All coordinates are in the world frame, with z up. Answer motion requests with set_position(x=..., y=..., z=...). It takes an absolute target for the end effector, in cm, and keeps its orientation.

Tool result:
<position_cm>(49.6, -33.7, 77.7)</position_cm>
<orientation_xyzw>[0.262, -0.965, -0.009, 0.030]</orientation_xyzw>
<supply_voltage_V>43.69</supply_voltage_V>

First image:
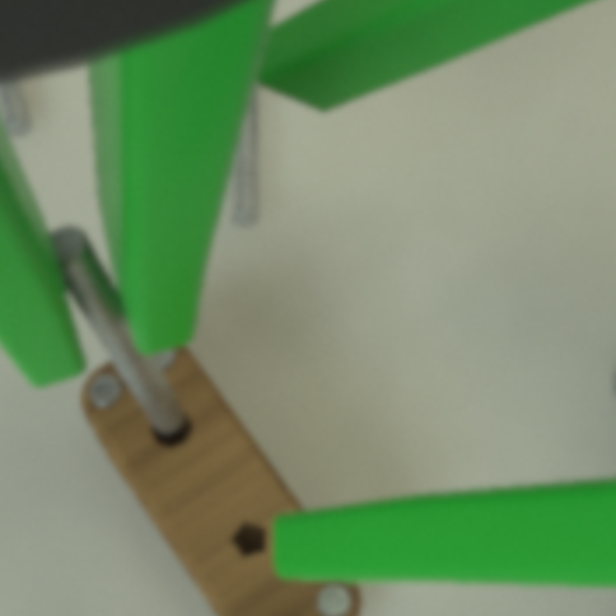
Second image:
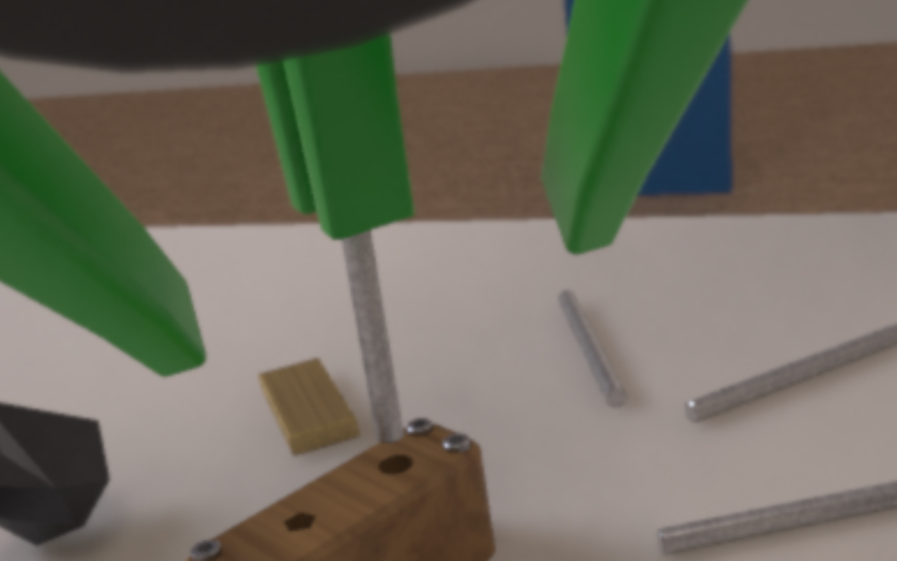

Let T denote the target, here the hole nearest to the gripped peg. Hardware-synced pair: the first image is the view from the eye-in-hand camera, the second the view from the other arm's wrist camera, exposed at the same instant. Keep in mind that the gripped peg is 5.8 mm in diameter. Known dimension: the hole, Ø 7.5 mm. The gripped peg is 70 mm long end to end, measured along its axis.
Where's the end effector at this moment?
(49.6, -33.7, 77.7)
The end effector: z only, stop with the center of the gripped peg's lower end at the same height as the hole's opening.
set_position(x=49.6, y=-33.7, z=77.1)
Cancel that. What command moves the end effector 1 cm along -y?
set_position(x=49.6, y=-34.7, z=77.7)
